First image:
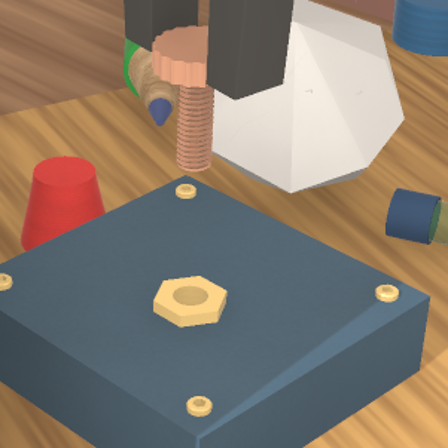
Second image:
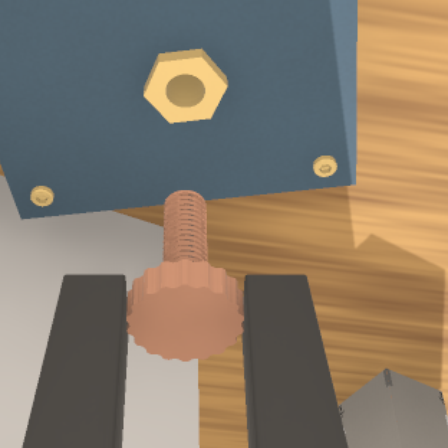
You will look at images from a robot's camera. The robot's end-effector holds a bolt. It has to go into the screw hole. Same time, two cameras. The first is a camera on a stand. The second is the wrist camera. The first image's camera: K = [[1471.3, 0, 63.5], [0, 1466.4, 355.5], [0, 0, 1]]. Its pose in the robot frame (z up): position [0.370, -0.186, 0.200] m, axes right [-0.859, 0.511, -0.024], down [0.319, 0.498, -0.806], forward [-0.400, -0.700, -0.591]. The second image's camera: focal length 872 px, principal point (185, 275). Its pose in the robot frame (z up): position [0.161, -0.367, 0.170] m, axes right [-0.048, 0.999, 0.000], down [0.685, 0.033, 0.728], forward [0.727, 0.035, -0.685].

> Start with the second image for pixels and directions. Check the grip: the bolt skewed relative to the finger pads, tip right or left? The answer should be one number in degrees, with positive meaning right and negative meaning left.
0

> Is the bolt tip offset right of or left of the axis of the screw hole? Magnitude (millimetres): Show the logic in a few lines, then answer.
Tip at (185, 205), screw hole at (185, 91)
Gap along the axis ≈ 26.7 mm
Pushed straight in, it lands at (185, 91)
Its miss has a component of 0.2 px left
Scale that way ≈ 6.28 px/mm
Offset = 0.2 / 6.28 = 0.0 mm
Answer: 0.0 mm
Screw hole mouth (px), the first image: (190, 295)
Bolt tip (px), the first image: (193, 163)
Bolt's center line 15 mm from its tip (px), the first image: (196, 81)
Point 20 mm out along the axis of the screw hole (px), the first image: (193, 198)
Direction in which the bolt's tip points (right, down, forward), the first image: [0.02, 0.81, 0.59]
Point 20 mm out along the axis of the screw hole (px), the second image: (185, 172)
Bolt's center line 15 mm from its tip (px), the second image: (185, 285)
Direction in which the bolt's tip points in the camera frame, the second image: [0.00, -0.73, 0.69]
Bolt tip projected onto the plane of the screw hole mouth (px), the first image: (189, 295)
